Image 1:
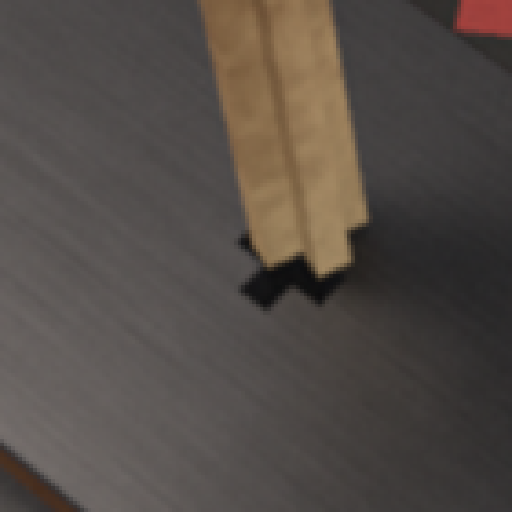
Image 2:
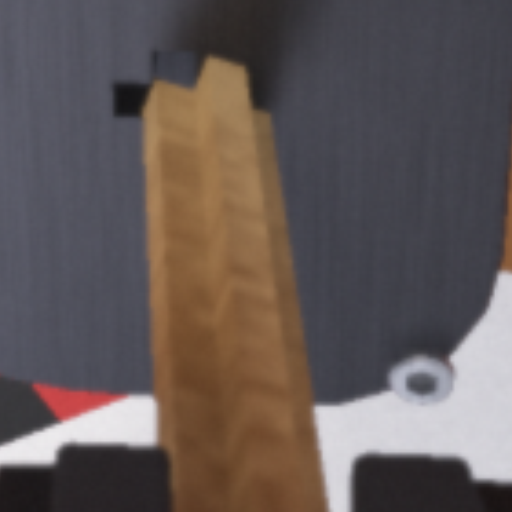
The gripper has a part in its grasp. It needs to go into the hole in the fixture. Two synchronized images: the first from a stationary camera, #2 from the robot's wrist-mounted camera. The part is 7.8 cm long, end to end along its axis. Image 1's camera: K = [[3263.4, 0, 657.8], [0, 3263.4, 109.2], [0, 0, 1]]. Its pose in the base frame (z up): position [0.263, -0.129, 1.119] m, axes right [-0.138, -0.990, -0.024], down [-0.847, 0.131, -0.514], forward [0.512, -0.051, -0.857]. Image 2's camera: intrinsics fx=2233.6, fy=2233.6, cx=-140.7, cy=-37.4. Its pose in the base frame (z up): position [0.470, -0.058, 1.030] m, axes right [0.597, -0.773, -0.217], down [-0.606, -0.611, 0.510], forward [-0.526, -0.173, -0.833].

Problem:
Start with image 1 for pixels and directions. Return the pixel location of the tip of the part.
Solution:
[310, 234]
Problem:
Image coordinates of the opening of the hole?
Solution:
[291, 261]
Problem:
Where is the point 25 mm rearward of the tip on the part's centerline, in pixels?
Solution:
[268, 19]
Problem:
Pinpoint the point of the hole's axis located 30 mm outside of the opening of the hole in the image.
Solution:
[240, 62]
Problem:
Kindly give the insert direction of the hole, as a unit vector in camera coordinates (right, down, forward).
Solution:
[0.02, 0.51, 0.86]
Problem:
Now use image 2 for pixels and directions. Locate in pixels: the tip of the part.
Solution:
[206, 110]
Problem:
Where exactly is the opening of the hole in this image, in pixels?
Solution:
[173, 102]
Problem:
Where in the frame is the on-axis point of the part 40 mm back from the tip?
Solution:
[235, 422]
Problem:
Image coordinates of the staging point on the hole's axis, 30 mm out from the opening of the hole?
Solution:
[126, 366]
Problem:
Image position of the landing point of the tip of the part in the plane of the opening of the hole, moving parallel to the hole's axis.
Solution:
[207, 104]
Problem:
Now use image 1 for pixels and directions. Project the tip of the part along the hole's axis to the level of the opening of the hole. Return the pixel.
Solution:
[312, 240]
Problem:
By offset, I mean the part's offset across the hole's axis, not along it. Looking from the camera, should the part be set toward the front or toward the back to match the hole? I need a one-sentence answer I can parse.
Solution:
It should be set toward the front.
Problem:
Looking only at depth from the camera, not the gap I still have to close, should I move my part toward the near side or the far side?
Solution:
Toward the near side.
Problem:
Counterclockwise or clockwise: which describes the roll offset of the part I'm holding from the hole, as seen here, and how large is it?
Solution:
Clockwise, 19.6°.
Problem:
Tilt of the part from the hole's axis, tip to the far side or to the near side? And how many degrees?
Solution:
Near side, 10.6 degrees
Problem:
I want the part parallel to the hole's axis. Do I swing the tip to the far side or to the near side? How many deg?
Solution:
Far side, 10.6 degrees
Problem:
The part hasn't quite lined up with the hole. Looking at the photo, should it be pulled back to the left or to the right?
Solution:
It should be pulled back to the left.
